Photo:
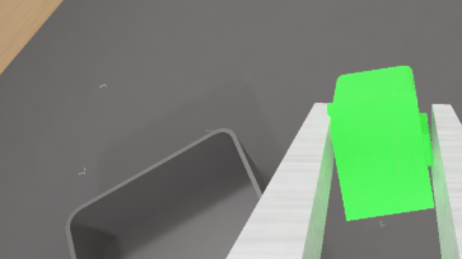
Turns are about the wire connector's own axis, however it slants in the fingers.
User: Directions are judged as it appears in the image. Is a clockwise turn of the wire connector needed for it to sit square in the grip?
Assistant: Yes
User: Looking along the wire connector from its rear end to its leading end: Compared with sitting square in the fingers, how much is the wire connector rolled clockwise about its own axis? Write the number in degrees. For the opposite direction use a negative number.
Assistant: -9.8
